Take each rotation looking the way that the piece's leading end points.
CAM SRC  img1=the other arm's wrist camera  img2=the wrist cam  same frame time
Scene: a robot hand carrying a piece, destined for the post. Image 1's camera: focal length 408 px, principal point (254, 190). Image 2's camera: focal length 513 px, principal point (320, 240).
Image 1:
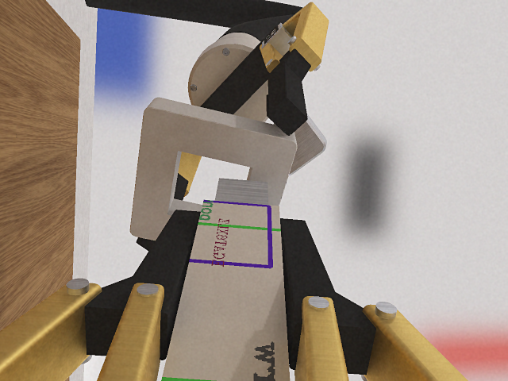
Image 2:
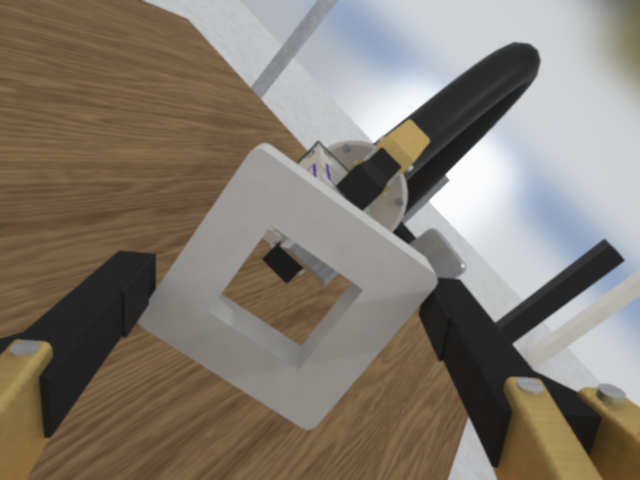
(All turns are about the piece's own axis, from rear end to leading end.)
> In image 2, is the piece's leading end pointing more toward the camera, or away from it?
away
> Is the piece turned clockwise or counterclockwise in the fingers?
clockwise
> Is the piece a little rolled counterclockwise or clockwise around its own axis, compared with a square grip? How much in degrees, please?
clockwise, 31°
